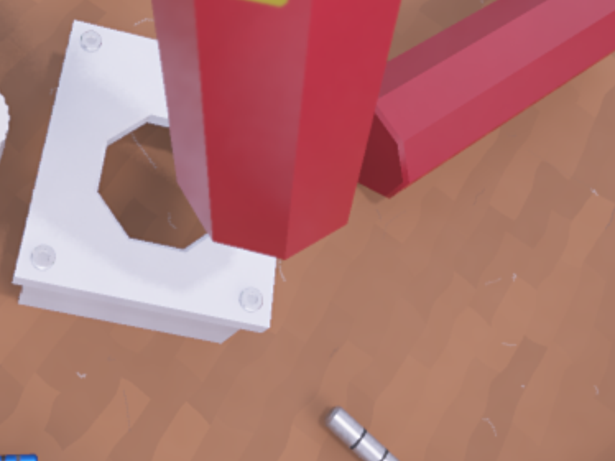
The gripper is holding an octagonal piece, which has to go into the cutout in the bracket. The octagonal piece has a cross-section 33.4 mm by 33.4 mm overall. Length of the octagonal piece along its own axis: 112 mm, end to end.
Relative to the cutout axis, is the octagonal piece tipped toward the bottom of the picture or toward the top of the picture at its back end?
Up

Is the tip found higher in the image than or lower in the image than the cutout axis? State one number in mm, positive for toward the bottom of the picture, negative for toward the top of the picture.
20.3

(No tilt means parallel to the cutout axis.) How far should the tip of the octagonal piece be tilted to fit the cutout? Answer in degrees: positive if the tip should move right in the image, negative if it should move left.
-17°

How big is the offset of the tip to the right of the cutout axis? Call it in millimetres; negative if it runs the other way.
6.8

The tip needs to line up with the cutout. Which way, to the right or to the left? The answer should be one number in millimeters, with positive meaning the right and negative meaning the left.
-6.8
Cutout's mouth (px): [167, 178]
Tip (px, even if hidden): [269, 172]
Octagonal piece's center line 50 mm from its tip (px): [276, 41]
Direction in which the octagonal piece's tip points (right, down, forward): [0.02, 0.54, 0.84]
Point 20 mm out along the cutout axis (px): [186, 150]
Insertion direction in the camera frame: [-0.27, 0.48, 0.83]
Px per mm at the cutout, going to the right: 3.8
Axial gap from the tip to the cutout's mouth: 62.0 mm
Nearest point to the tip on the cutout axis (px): [235, 75]
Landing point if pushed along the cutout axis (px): [192, 259]
